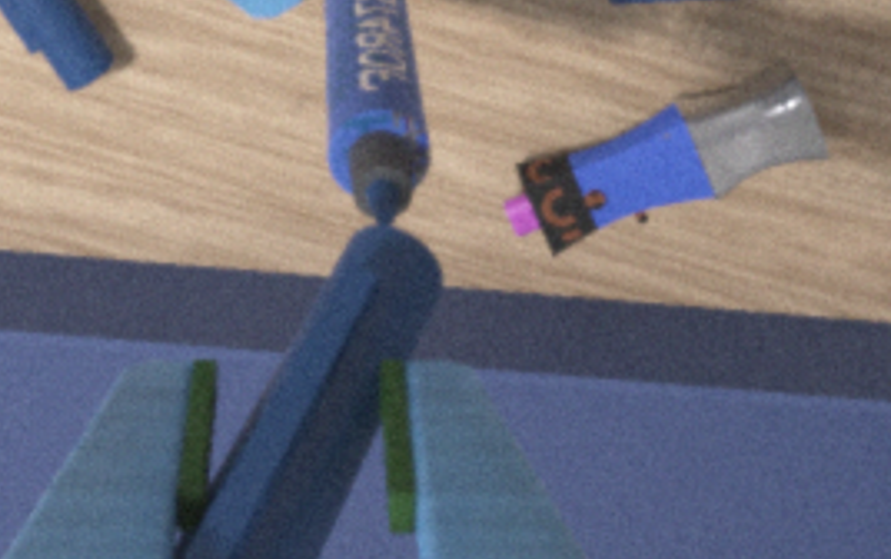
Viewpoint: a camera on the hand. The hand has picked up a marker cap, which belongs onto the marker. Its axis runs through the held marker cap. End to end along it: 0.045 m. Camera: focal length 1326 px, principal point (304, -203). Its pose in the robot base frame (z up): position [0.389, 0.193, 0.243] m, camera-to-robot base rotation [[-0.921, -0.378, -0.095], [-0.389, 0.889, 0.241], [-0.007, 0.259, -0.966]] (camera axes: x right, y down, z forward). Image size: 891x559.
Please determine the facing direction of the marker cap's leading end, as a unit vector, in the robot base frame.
[-0.31, -0.30, -0.90]
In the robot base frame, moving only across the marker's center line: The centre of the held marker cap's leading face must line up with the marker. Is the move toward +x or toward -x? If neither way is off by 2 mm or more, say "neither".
-x
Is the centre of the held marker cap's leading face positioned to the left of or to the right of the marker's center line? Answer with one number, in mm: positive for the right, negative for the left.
0.7
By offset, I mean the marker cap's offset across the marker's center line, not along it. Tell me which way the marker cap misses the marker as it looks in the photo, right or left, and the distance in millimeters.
Right, 0.7 millimeters
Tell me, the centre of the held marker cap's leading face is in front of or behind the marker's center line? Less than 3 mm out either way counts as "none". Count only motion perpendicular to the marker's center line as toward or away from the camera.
in front
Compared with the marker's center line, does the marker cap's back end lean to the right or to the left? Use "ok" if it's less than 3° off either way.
left
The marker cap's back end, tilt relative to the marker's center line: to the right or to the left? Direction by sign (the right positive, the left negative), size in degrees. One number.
-25
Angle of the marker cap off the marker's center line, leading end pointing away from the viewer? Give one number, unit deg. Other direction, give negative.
-8
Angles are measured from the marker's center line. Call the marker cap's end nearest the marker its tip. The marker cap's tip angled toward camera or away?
toward
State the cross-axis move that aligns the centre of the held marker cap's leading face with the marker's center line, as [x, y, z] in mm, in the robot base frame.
[-3.1, 7.1, 0.0]
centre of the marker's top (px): (385, 218)
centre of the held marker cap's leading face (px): (395, 265)
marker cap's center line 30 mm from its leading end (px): (278, 492)
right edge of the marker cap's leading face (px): (444, 276)
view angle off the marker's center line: 33°
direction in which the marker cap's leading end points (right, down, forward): [0.41, -0.39, 0.83]
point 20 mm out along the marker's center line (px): (394, 319)
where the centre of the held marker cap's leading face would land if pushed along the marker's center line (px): (385, 162)
